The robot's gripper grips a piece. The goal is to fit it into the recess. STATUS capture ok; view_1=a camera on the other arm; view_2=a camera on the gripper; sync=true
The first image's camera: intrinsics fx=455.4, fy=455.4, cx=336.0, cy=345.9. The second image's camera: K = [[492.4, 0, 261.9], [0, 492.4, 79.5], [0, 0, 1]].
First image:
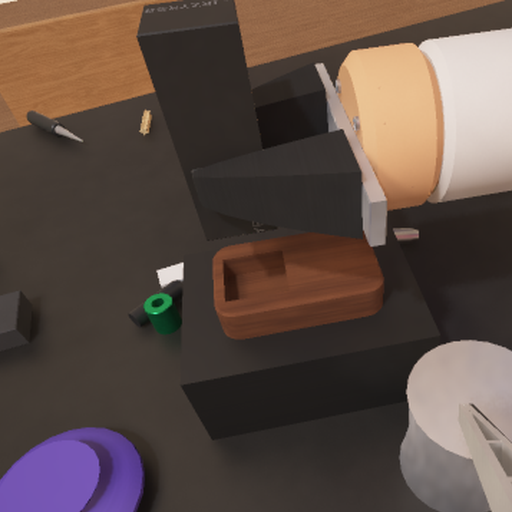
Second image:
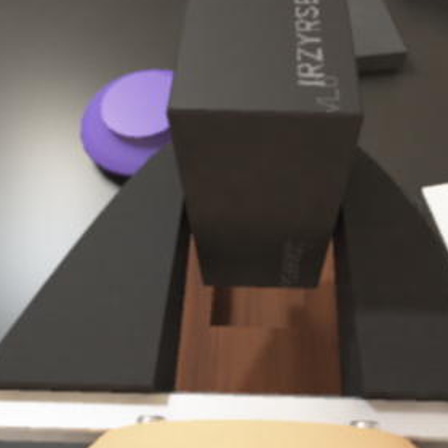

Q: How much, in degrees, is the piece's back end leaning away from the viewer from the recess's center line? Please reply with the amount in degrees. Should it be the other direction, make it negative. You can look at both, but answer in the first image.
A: 0
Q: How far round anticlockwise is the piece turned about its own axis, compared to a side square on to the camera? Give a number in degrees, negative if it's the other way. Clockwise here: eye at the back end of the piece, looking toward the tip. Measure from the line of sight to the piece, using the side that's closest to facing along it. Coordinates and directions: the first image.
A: -5
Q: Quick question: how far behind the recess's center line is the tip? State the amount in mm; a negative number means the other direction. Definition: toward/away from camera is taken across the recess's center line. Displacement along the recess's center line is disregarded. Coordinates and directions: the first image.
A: +0.2
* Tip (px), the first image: (240,215)
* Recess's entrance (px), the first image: (254,274)
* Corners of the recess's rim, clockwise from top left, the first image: (222,260), (281,249), (289,290), (225,301)
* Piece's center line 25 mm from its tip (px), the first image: (227,163)
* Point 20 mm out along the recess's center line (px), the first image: (246,243)
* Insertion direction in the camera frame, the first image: [0.06, 0.62, 0.78]
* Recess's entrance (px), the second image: (259,277)
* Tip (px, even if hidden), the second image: (261,234)
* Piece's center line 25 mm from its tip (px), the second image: (262,191)
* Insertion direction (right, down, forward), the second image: [-0.01, 0.67, 0.74]
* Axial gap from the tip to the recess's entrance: 35.9 mm
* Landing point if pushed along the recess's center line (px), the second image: (260,279)
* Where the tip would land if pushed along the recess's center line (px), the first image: (255,274)
